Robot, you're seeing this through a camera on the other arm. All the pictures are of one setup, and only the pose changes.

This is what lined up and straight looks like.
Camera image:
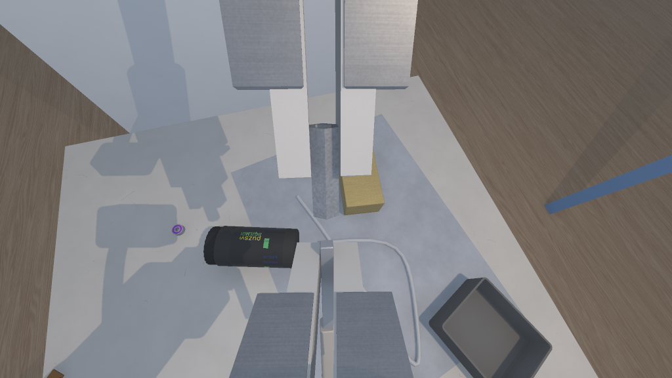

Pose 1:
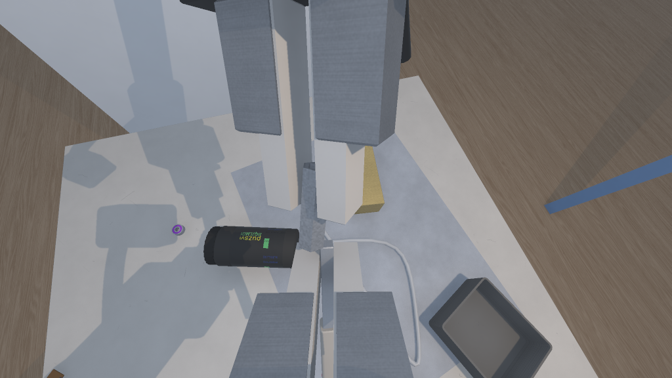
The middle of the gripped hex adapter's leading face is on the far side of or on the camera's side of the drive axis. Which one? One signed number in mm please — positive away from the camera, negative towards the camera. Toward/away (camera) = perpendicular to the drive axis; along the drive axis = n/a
-1.0
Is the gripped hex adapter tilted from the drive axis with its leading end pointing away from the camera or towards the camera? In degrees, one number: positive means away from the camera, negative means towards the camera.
-1
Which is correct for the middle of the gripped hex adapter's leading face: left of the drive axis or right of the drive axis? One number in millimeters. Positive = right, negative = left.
-7.2
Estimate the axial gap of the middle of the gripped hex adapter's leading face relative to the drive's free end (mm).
1.0 mm

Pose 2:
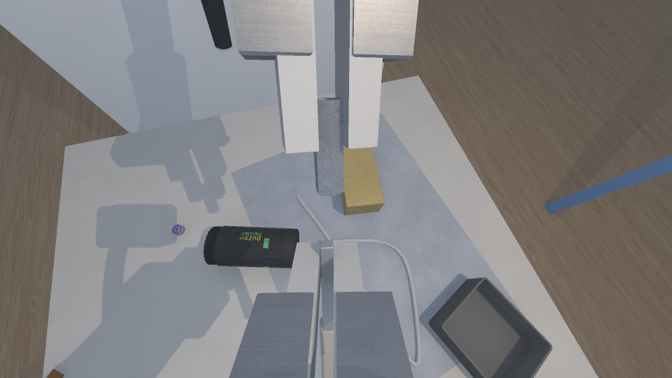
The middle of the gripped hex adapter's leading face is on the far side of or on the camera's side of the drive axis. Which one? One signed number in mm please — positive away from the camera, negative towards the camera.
2.1
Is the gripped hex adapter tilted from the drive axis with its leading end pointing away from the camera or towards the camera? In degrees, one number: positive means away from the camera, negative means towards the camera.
0
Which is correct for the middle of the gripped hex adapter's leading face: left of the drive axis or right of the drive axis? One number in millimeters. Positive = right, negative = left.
2.0
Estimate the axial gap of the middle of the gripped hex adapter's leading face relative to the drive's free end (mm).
26.3 mm

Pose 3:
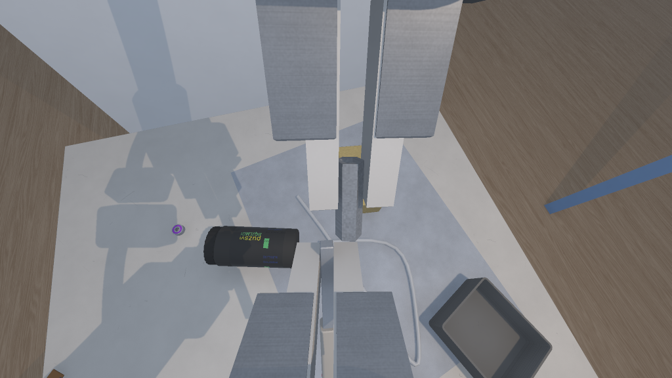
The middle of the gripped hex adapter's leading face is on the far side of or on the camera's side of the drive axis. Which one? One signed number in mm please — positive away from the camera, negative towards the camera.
5.1
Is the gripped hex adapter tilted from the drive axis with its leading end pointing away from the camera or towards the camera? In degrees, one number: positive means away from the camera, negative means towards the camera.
-1
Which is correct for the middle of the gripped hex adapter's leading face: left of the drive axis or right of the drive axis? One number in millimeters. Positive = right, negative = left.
10.5
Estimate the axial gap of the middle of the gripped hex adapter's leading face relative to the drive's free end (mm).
1.2 mm
